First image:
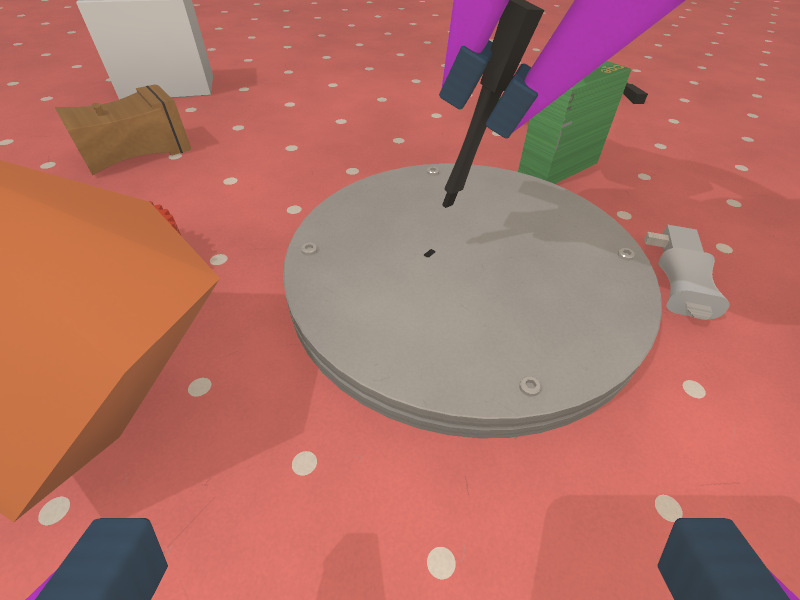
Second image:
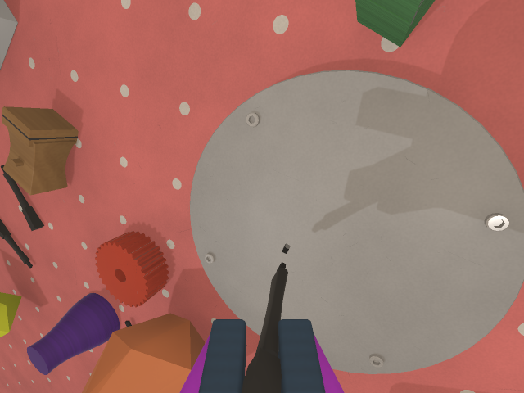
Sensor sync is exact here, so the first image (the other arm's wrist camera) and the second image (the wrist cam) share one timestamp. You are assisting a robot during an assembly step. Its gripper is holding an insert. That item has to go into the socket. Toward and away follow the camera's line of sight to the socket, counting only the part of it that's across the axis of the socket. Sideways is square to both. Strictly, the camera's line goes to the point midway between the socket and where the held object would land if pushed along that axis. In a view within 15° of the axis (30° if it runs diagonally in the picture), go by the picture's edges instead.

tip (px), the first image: (447, 205)
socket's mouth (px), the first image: (429, 253)
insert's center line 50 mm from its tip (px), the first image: (516, 28)
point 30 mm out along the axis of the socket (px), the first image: (435, 173)
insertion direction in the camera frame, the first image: [-0.03, 0.70, 0.71]
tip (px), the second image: (281, 267)
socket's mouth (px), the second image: (286, 248)
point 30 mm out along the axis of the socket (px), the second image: (257, 293)
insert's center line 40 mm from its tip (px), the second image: (261, 379)
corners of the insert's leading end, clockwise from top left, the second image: (281, 261), (286, 263), (280, 273), (276, 270)
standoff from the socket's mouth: 18.2 mm
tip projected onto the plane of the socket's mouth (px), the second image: (295, 243)
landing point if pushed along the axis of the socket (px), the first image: (442, 250)

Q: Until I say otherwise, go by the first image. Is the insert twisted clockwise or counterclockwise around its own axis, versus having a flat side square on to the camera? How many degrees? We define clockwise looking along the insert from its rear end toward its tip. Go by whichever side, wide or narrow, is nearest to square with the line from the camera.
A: Unclear from this view: probably between 50° clockwise and 19° clockwise. I'd look again from closer, or from another side.

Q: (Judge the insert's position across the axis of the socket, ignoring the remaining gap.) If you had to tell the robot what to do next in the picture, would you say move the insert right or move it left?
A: I'd say move it left.

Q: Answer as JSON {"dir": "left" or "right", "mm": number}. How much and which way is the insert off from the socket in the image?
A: {"dir": "right", "mm": 4.4}

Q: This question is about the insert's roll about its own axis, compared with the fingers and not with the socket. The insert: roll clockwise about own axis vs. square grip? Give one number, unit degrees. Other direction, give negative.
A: 27

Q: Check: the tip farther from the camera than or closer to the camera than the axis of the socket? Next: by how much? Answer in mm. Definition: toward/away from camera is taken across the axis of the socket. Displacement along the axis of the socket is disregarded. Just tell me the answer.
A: farther, 2.1 mm

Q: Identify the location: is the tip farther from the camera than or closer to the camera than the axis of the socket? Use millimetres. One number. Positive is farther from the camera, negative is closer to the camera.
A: 2.1

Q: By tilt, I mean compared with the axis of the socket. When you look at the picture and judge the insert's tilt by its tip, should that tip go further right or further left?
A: The tip should go further right.

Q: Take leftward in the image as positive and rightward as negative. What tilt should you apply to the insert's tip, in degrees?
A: -13°

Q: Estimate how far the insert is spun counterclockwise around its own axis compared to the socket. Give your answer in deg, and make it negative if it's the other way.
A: -5

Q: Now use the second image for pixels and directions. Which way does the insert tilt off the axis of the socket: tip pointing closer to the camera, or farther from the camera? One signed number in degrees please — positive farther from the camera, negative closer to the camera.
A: 9

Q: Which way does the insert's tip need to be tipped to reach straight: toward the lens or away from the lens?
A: Toward the lens, by 9°.

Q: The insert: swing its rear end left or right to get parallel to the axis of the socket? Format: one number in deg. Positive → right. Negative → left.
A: -10

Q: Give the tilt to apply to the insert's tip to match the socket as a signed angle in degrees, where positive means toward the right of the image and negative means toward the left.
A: +10°
